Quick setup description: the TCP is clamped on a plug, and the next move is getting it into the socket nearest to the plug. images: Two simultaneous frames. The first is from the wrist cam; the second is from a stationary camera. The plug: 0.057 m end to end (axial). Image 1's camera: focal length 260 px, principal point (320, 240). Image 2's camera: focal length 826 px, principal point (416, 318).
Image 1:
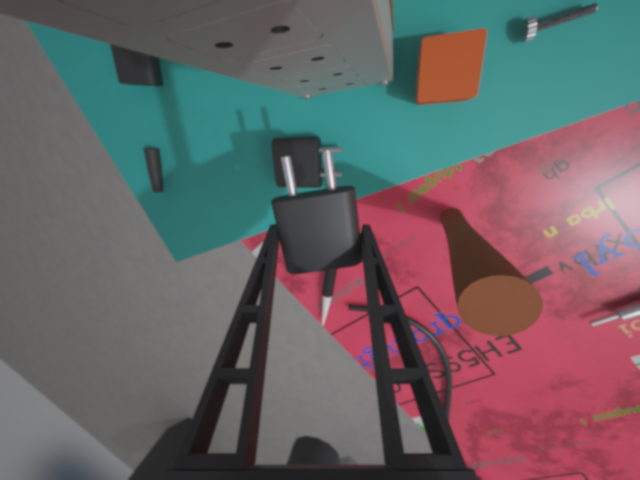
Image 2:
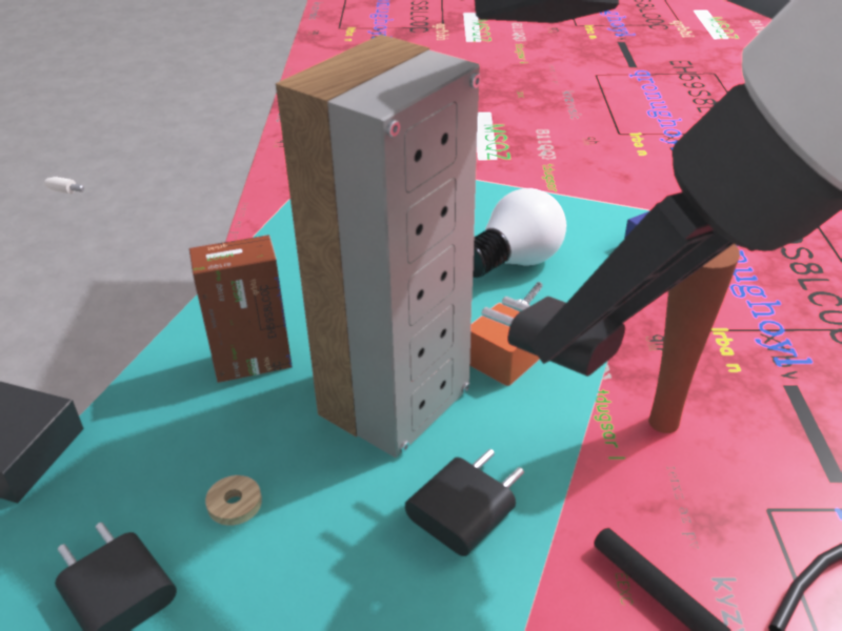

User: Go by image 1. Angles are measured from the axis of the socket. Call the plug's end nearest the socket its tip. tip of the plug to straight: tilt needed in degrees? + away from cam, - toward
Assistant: -2°

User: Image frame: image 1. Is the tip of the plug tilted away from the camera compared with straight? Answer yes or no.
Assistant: yes

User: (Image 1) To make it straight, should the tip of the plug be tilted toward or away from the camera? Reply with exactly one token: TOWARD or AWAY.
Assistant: TOWARD

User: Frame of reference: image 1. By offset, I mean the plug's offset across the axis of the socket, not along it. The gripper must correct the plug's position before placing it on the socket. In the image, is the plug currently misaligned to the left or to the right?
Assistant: To the left

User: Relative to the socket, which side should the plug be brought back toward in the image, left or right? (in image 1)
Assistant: Right

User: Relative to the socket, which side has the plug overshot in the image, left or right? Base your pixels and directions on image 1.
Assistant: Left

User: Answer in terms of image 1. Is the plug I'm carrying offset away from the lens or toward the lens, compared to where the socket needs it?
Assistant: It's offset toward the lens.

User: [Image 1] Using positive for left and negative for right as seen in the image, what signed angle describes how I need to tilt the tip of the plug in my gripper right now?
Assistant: -2°
